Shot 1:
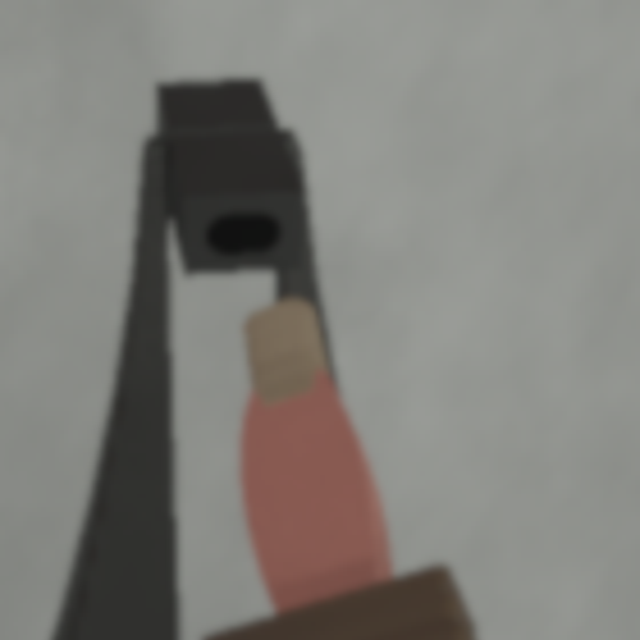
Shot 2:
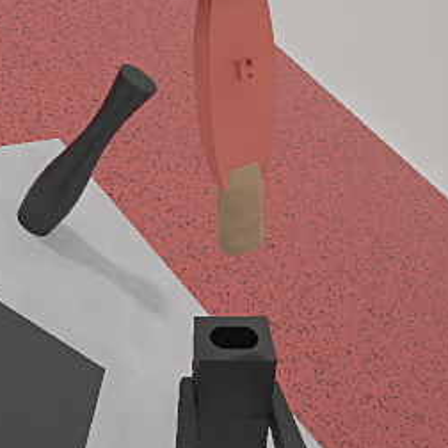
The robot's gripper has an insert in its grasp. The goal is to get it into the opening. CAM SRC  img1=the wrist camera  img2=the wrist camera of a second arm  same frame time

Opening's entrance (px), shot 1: (243, 233)
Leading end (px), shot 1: (278, 321)
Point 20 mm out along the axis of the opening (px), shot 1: (283, 366)
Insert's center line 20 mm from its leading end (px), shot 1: (306, 470)
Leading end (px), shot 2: (241, 245)
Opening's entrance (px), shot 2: (234, 337)
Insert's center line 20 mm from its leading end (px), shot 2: (236, 112)
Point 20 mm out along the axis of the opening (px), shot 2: (242, 229)
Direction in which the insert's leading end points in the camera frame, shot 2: [0.13, 0.88, 0.45]
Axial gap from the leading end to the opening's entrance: 16 mm
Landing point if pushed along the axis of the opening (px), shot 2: (234, 329)
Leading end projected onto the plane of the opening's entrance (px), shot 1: (247, 219)
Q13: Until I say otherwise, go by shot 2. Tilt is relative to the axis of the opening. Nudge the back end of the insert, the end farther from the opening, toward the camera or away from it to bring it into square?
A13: Toward the camera
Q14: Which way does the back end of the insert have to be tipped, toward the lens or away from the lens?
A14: Toward the lens
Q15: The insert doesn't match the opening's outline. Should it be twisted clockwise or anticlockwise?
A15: clockwise
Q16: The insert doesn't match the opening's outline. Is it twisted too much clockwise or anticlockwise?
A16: anticlockwise
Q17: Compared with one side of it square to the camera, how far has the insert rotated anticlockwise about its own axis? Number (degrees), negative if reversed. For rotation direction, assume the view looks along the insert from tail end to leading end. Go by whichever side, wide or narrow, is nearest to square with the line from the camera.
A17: 28
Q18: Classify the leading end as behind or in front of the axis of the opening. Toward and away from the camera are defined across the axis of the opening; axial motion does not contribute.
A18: Behind
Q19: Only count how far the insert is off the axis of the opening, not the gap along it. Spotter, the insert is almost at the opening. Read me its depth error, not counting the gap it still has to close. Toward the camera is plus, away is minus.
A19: -2 mm
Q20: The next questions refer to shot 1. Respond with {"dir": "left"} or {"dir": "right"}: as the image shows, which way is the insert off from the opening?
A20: {"dir": "right"}
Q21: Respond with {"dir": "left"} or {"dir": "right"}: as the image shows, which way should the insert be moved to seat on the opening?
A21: {"dir": "left"}
